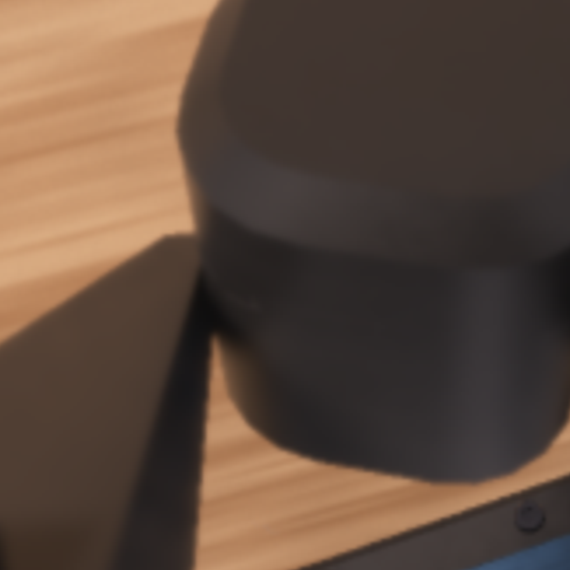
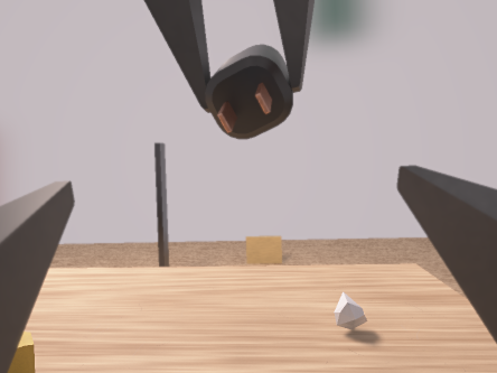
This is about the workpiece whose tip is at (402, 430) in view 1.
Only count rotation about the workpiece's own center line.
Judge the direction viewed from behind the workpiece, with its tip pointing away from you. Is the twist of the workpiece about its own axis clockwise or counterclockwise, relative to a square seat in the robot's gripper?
Clockwise
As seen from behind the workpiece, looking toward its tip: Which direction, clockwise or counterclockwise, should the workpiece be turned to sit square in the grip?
Counterclockwise
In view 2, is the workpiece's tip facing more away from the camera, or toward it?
Toward
